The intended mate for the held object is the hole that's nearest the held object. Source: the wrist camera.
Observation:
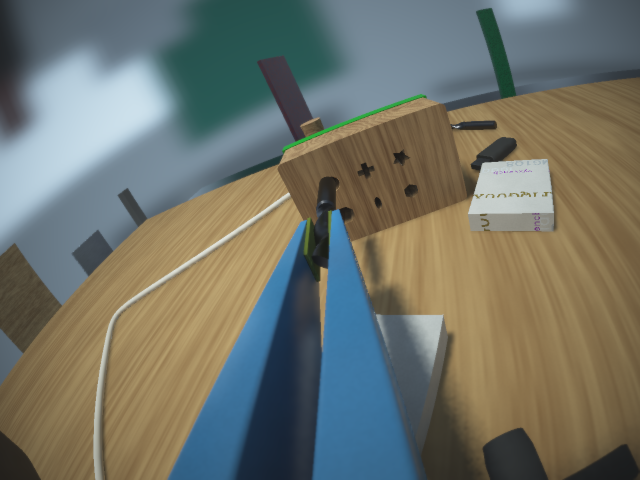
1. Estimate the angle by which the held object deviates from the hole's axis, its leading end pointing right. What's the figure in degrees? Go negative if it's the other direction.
2

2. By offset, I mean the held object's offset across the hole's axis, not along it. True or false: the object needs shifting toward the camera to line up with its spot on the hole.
False

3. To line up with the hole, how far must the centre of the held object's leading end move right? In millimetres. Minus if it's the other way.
2.4

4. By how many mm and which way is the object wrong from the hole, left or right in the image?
2.4 mm left
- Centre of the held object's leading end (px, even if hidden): (327, 183)
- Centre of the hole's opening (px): (331, 184)
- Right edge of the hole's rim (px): (339, 184)
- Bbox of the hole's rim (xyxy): [323, 176, 339, 191]
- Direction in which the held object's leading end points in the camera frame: [0.03, -0.52, 0.86]
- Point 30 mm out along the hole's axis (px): (332, 205)
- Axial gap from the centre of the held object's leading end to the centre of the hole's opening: 9.6 mm
